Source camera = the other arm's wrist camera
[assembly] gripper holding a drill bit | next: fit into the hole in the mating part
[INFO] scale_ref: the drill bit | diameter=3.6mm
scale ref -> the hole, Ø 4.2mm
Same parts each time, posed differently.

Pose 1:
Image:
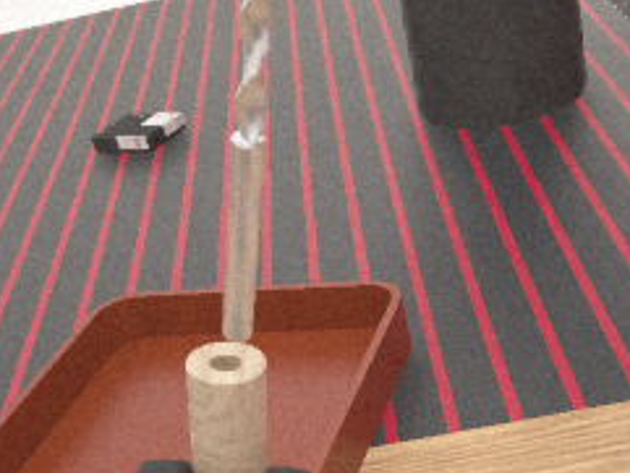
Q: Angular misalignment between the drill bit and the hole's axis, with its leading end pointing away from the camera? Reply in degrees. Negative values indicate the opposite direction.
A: 12
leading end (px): (237, 334)
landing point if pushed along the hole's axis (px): (238, 379)

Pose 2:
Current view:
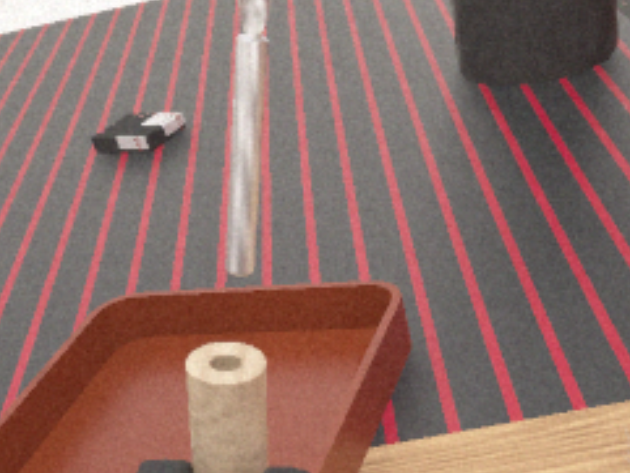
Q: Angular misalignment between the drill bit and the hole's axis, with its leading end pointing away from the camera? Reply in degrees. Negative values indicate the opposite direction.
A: -8
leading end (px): (239, 271)
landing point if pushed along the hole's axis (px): (241, 352)

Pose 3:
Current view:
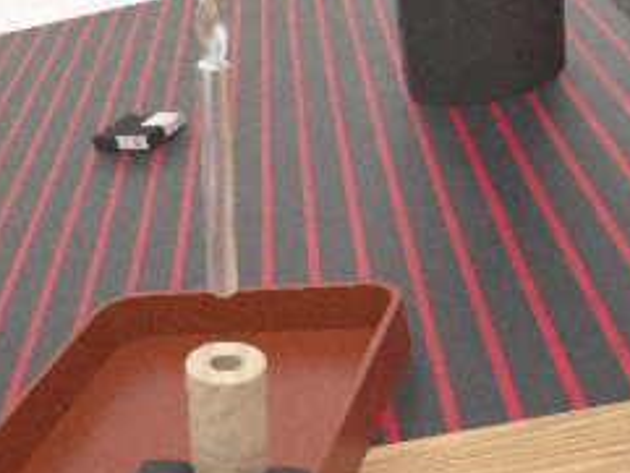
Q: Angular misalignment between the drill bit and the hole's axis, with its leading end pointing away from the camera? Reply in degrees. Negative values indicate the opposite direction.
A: 0
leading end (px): (223, 291)
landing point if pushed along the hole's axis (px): (226, 362)

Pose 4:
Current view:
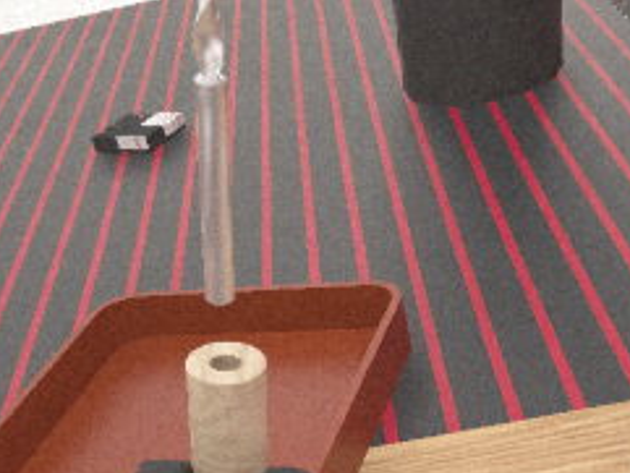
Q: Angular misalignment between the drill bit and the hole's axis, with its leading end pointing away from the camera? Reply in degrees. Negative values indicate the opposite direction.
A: 0
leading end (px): (220, 300)
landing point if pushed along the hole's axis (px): (222, 357)

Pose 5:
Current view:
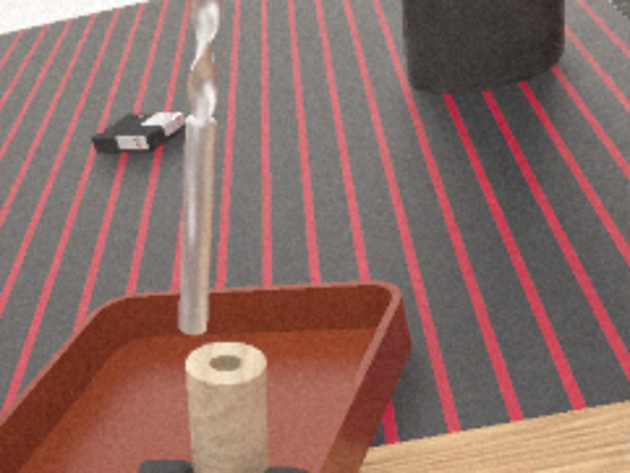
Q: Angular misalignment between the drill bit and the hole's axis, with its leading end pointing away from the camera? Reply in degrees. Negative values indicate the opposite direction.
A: -2
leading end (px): (192, 329)
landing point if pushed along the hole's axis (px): (193, 345)

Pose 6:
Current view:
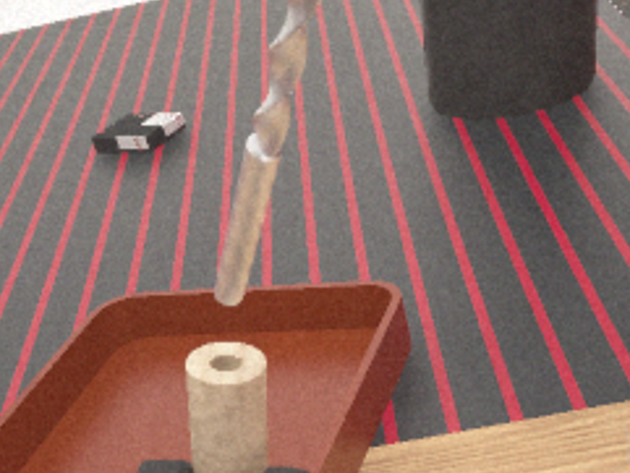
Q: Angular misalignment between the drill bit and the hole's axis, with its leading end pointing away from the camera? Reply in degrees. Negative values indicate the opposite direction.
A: 29
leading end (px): (228, 294)
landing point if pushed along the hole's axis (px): (231, 371)

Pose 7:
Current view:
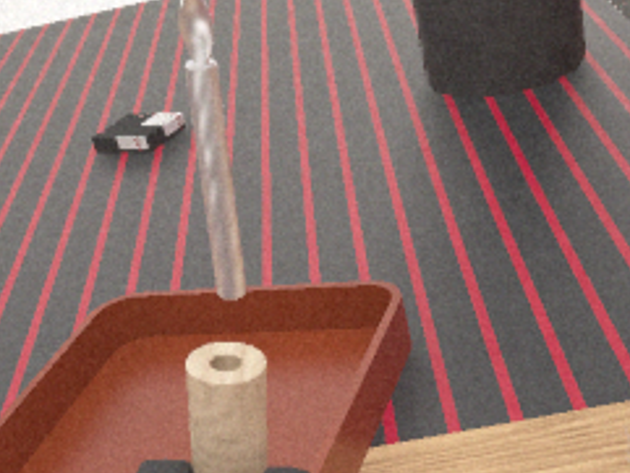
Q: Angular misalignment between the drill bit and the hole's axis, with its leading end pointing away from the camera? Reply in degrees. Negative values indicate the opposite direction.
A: -3
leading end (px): (232, 294)
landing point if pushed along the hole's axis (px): (235, 365)

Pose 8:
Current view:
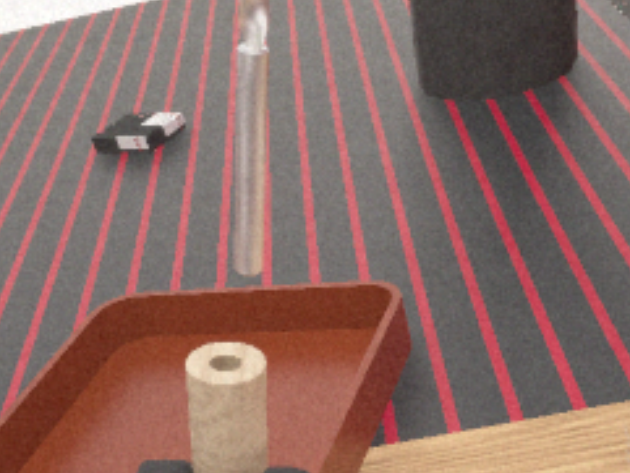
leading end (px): (248, 270)
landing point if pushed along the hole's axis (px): (250, 344)
